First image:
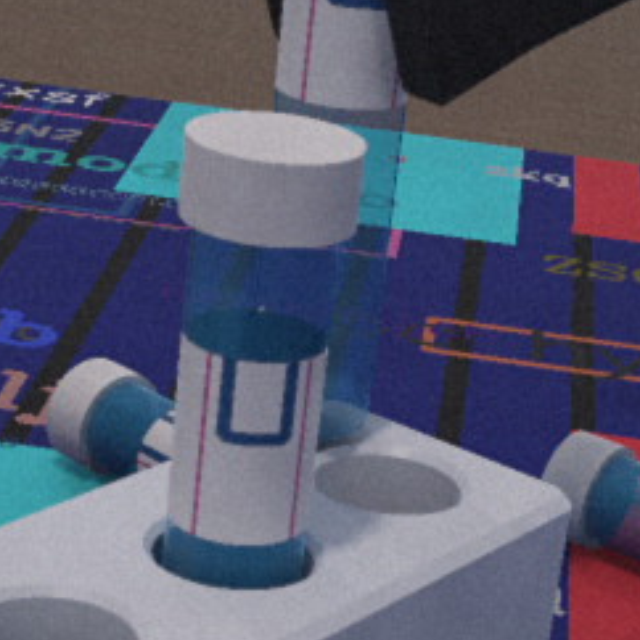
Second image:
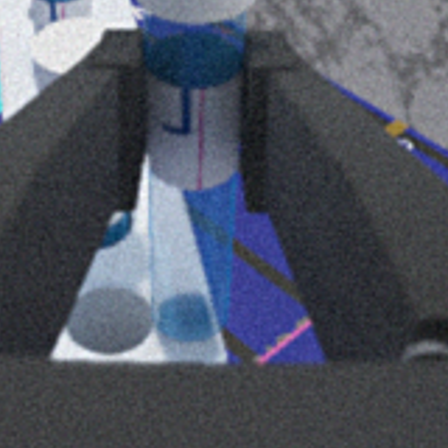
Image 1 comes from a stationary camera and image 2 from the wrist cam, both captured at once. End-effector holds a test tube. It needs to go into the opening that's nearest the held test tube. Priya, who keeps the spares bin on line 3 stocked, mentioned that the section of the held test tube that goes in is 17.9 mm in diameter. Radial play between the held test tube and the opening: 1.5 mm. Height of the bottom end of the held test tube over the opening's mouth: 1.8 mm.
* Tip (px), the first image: x=304, y=417
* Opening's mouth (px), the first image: x=387, y=478
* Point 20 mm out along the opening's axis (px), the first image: x=405, y=344
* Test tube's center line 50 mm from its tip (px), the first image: x=342, y=80
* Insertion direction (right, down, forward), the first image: [-0.11, 0.91, 0.40]
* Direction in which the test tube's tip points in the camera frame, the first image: [-0.11, 0.91, 0.40]
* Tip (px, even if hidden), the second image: x=189, y=314
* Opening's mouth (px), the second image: x=109, y=316
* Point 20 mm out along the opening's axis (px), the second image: x=105, y=259
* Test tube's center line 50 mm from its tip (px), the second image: x=192, y=153
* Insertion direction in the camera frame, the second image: [0.00, 0.78, 0.63]
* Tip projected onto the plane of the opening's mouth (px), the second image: x=189, y=319
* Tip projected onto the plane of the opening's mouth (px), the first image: x=302, y=428

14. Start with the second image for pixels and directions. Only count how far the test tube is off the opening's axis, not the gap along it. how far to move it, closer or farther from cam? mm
farther, 1 mm
